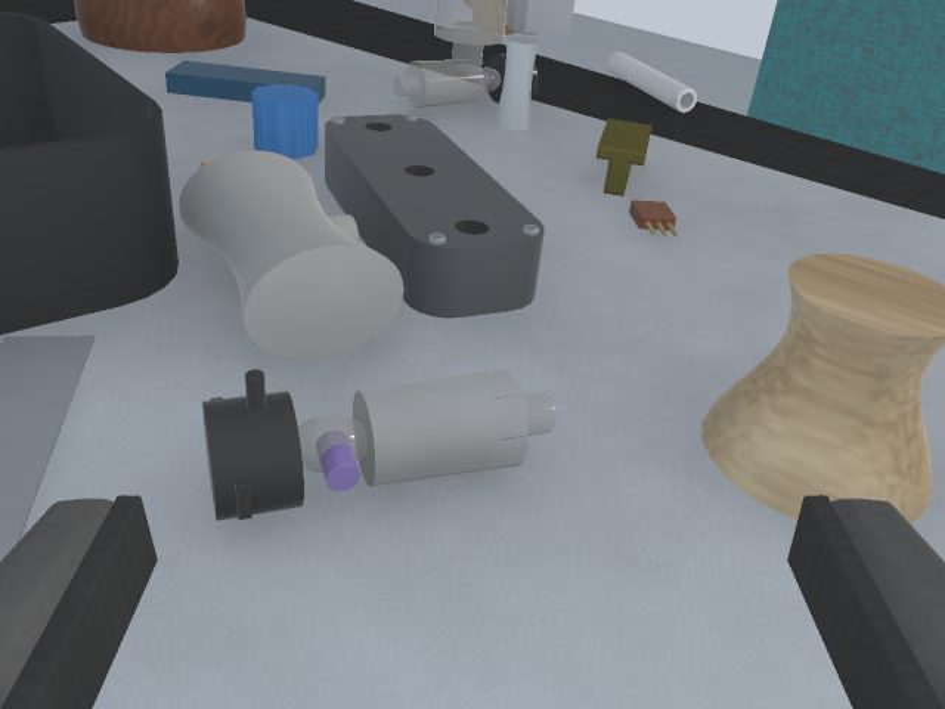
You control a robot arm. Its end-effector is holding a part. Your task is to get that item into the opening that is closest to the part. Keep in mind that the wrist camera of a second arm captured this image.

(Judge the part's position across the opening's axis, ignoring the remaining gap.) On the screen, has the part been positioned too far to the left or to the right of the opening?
It has been positioned too far to the right.

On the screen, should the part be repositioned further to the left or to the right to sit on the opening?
It should be repositioned further to the left.

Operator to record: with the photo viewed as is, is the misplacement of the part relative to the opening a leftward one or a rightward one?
Rightward

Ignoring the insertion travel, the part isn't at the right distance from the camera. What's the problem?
It's too far from the camera.

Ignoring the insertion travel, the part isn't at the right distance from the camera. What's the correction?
Bring it closer to the camera.
